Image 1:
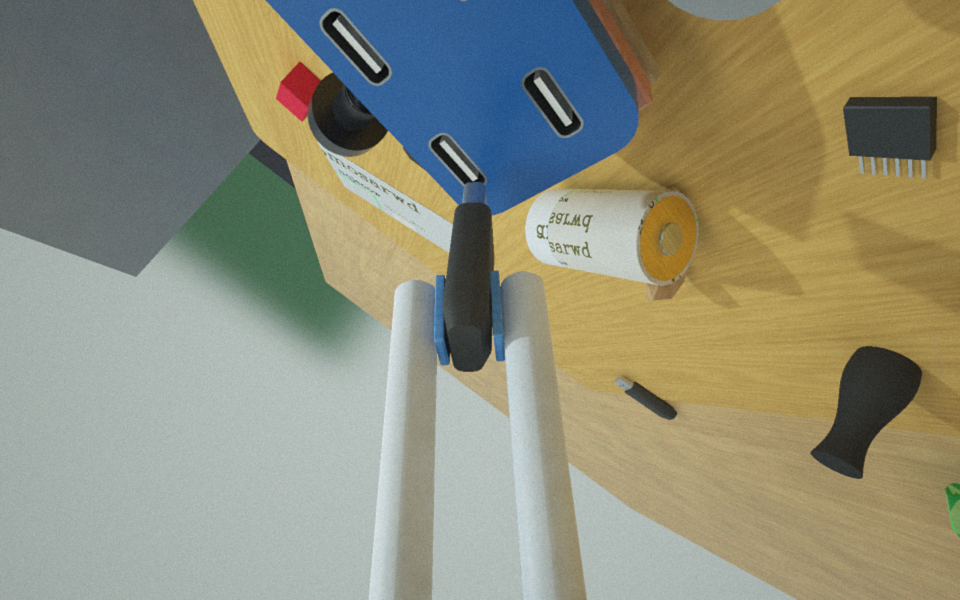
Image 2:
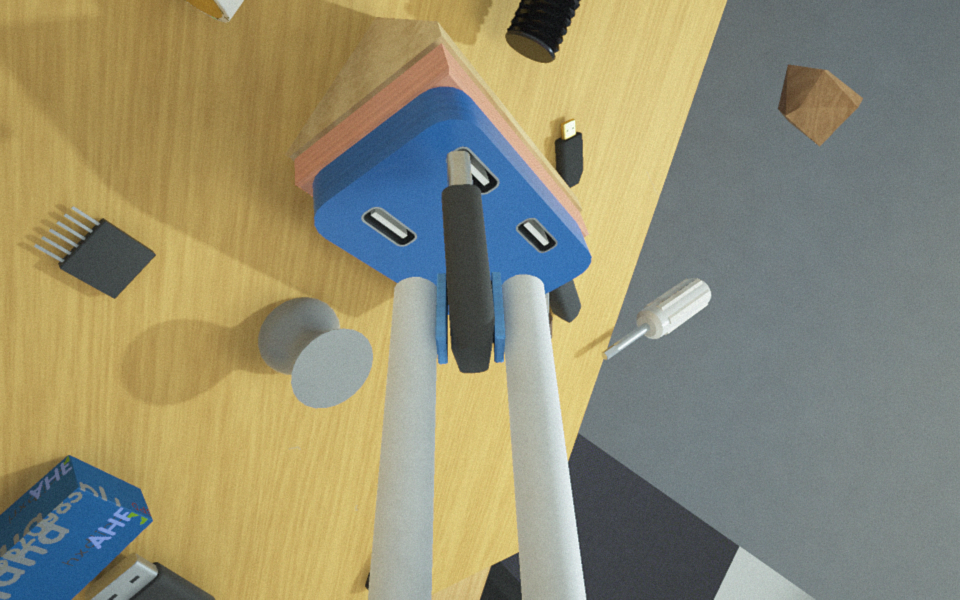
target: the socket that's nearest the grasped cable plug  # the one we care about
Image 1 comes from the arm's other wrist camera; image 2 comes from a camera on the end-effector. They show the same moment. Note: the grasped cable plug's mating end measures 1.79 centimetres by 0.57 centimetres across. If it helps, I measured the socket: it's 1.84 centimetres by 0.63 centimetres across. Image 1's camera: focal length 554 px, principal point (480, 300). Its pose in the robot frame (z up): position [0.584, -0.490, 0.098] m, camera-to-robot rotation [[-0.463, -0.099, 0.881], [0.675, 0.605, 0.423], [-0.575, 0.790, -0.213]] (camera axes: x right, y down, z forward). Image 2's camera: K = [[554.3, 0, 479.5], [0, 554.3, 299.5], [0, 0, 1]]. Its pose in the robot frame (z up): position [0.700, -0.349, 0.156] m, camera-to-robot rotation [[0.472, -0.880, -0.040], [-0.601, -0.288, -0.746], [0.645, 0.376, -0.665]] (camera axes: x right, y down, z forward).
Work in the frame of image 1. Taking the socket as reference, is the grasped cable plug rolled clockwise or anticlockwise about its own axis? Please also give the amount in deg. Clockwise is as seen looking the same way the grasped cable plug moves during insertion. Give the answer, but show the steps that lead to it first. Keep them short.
Across its tip, its midline runs from (466, 211) to (487, 210)
Matched to the socket, that would run from (468, 216) to (485, 205)
So it's rolled about 34° clockwise
Final answer: 34° clockwise
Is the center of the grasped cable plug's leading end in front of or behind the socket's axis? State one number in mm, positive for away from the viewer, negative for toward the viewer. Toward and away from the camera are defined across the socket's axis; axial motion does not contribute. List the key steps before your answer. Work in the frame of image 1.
Image 1: tip at (476, 210), socket at (458, 163)
Image 2: tip at (458, 176), socket at (473, 171)
Let g be the gap along the axis, d the offset away from image 1's camera, and s the offset to the right in image 1
s ≈ 8.2 mm
In image 1 it looks 10.5 mm out along the axis: 0.58 g + 0.81 d - 0.04 s = 10.5
In image 2 it looks -0.1 mm out along the axis: 0.68 g - 0.63 d - 0.37 s = -0.1
Solving: g = 10.0 mm, d = 6.2 mm
Final answer: +6.2
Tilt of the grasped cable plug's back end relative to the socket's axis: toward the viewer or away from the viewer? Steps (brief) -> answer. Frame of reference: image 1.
If it were straight, the grasped cable plug would be seen about 40° from end-on
It's seen about 33° from end-on
Its back end leans 40 - 33 = 7° toward the viewer, so its tip points away from the viewer
Final answer: toward
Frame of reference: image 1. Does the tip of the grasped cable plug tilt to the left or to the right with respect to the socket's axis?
left
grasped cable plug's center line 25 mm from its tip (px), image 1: (472, 269)
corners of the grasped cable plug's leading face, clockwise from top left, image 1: (463, 182), (485, 181), (489, 237), (469, 238)
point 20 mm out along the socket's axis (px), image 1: (444, 209)
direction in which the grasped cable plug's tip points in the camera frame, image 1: [0.04, -0.67, 0.74]
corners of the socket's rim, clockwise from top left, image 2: (444, 158), (463, 145), (500, 183), (482, 195)
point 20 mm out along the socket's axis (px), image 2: (488, 224)
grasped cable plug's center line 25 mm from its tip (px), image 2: (465, 257)
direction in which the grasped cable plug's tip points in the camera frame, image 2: [-0.08, -0.87, 0.49]
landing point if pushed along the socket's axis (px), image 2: (451, 150)
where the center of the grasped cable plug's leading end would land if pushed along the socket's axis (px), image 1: (482, 188)
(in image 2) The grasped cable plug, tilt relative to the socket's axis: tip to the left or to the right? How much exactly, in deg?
8° right
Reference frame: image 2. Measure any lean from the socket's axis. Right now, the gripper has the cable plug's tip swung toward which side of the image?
Right
